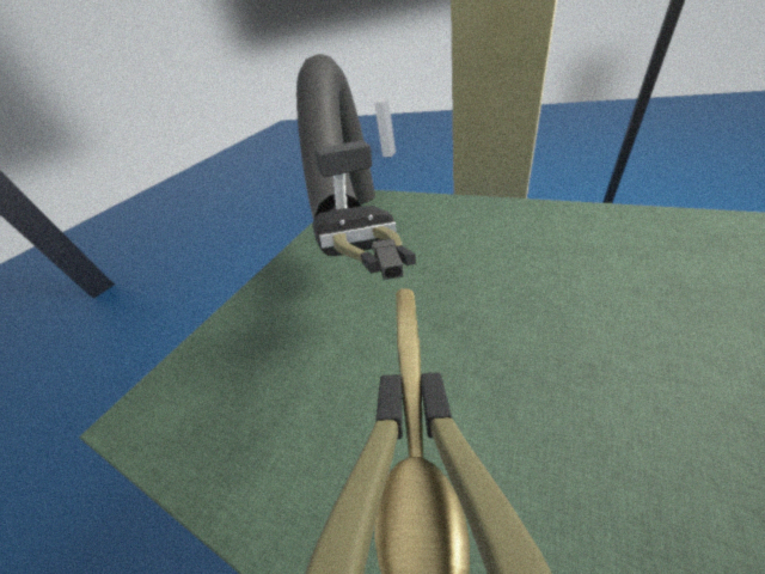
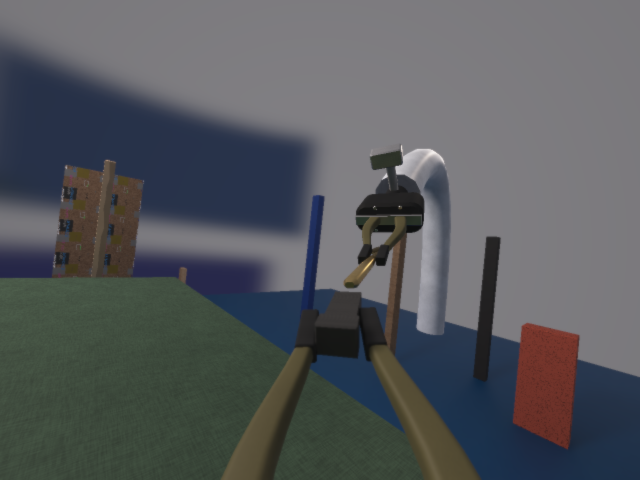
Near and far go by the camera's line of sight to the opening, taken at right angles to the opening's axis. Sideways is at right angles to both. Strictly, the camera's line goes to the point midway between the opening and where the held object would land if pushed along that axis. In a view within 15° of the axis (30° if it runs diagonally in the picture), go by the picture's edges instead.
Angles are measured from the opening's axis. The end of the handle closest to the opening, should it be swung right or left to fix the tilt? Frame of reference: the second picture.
It should be swung right.
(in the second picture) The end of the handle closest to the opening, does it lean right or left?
It leans left.
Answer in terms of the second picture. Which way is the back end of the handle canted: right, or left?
It's canted right.
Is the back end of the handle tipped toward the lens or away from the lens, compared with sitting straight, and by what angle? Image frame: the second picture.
Toward the lens, 4°
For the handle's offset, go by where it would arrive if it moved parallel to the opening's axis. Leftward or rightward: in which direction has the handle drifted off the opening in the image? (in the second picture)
Leftward
